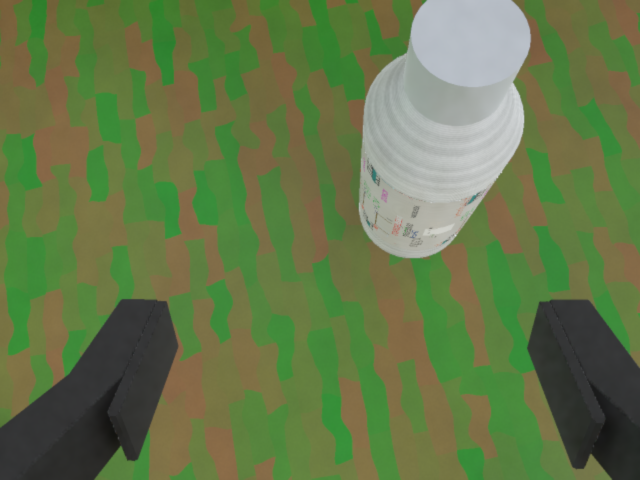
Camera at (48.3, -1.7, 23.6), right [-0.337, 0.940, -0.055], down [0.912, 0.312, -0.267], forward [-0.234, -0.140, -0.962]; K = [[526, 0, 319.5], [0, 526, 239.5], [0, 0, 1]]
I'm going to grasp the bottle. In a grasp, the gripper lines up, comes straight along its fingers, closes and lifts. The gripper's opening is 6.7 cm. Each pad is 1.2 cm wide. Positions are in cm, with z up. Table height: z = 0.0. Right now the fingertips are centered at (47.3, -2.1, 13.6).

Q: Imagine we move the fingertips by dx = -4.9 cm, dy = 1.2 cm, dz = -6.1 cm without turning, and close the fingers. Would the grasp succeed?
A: No.

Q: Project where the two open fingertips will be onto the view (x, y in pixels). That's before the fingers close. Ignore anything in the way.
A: (331, 212) and (545, 210)
